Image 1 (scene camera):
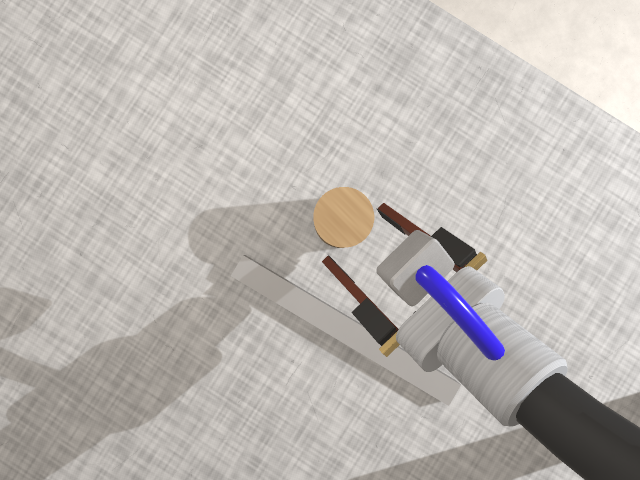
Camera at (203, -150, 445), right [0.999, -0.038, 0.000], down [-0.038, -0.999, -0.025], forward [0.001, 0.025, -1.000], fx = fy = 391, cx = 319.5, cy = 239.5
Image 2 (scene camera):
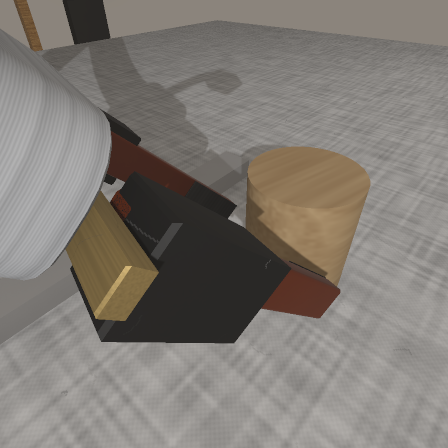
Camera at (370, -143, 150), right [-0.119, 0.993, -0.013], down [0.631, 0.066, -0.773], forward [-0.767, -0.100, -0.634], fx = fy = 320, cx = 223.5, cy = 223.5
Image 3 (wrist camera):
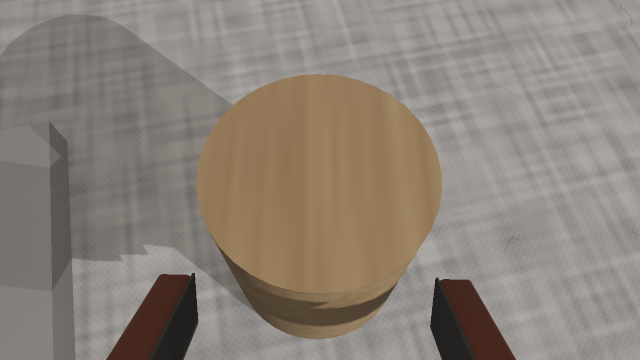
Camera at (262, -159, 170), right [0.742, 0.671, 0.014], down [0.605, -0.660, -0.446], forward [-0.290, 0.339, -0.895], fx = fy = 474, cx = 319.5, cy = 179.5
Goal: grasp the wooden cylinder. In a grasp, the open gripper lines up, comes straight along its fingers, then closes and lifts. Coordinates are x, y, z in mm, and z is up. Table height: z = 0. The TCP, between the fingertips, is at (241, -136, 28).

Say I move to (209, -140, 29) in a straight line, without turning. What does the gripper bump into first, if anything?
The wooden cylinder
